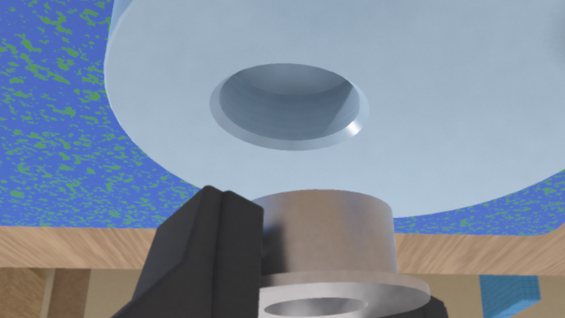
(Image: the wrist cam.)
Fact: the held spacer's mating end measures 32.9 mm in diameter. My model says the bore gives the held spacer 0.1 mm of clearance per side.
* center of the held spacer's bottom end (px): (312, 219)
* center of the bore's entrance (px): (290, 112)
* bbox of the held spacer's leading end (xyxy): [231, 189, 391, 242]
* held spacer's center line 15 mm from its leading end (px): (315, 291)
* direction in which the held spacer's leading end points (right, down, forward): [-0.06, -0.95, 0.31]
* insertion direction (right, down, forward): [-0.02, -0.93, 0.36]
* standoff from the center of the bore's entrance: 29.8 mm
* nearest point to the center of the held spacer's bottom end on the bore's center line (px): (287, 231)
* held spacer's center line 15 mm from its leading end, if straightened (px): (312, 290)
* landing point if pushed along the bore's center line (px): (313, 95)
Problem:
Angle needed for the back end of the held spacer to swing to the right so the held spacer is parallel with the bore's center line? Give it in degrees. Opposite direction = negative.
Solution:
-3
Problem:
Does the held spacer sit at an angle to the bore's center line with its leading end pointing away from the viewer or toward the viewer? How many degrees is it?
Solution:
toward, 3 degrees
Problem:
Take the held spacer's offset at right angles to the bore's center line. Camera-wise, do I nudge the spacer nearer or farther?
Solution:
farther
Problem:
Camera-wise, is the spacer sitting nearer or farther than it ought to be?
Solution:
nearer
